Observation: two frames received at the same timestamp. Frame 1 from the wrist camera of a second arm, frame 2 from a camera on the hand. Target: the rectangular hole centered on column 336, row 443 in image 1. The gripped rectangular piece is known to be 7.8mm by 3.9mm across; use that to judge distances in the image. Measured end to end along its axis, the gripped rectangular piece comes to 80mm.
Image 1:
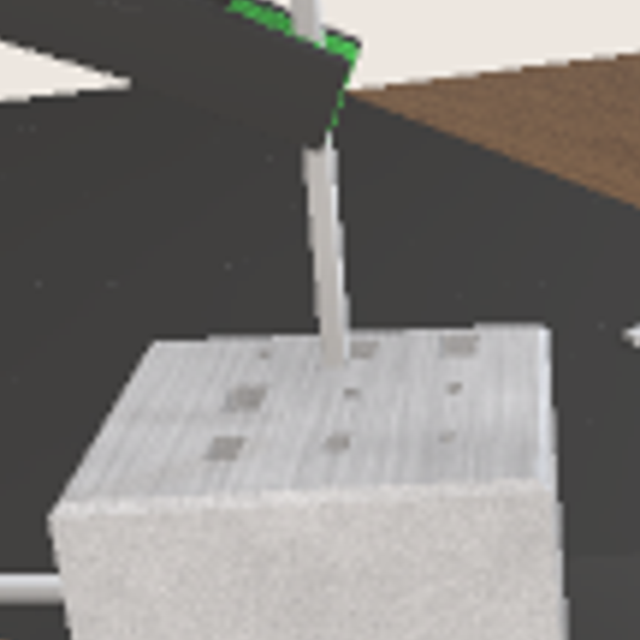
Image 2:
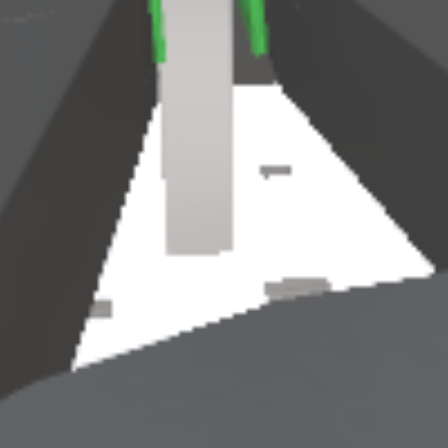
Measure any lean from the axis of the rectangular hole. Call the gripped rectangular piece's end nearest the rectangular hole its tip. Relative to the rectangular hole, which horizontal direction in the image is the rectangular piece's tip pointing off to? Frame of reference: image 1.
Left
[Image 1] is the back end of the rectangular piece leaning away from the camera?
no
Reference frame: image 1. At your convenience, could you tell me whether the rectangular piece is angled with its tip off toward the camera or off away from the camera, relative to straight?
Away
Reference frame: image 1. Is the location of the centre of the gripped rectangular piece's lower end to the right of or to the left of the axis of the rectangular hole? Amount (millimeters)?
1.5 mm right
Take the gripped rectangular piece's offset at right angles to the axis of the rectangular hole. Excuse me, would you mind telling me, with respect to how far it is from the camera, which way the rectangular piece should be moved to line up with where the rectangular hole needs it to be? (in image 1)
Nearer the camera
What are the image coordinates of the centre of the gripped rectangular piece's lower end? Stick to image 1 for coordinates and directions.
[336, 362]
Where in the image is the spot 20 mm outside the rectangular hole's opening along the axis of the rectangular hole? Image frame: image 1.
[323, 328]
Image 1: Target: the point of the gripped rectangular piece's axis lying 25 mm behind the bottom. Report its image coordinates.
[324, 218]
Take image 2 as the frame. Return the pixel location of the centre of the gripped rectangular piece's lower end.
[198, 245]
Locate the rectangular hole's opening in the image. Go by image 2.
[298, 292]
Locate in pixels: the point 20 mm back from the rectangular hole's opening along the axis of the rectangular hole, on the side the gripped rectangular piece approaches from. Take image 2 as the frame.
[297, 181]
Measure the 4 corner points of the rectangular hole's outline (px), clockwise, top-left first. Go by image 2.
[262, 280], [328, 274], [335, 303], [267, 309]
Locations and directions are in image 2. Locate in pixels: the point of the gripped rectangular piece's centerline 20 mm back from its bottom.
[196, 123]
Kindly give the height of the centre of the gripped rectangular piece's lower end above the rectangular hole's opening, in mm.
10.3
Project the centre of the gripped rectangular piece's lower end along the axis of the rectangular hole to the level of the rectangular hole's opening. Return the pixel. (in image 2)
[202, 300]
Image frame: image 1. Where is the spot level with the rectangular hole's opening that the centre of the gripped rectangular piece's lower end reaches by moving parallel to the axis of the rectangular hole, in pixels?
[343, 419]
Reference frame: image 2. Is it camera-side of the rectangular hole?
Yes.
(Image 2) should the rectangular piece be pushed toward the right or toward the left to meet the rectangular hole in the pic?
toward the right
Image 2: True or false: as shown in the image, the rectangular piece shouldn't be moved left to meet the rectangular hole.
True
